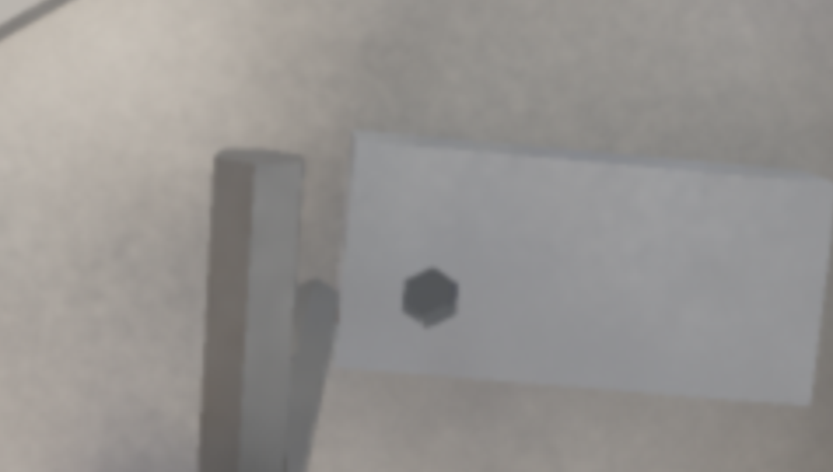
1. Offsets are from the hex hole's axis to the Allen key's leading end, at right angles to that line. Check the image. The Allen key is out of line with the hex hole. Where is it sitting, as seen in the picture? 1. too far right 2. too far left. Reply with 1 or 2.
2
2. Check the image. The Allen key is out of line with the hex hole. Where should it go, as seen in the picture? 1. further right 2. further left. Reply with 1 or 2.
1
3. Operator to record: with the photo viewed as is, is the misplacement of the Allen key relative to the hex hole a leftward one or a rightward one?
Leftward
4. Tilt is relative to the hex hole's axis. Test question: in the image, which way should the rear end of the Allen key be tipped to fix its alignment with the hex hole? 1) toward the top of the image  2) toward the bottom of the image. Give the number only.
1
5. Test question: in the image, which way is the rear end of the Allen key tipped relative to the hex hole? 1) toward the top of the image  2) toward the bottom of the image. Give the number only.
2
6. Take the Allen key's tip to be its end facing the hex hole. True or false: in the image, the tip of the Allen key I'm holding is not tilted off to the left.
True
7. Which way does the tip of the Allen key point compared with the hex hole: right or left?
Right
